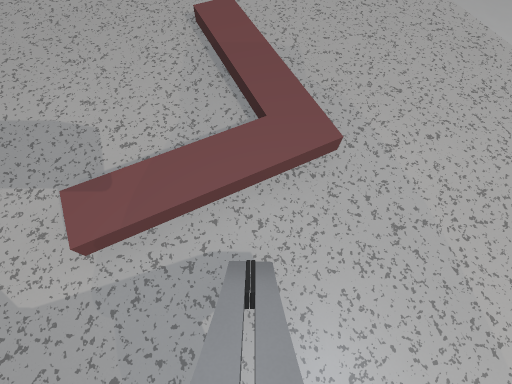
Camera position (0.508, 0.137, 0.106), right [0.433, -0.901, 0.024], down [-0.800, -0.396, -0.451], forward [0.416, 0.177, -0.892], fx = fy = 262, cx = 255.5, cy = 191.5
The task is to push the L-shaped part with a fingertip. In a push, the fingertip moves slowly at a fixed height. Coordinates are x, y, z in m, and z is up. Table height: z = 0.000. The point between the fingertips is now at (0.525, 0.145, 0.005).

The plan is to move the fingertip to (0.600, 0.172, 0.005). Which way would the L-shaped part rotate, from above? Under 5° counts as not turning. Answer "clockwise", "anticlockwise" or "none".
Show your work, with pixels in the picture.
The push goes from (250, 267) to (267, 109).
In the picture, it goes mostly up.
The center of mass is at (230, 108).
The push's line passes right of the center of mass.
Pushing up, right of the center of mass, turns it counterclockwise.
Answer: anticlockwise

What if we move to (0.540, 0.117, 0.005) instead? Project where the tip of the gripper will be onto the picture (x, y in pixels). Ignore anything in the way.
(334, 265)

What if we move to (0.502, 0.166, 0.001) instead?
(170, 302)
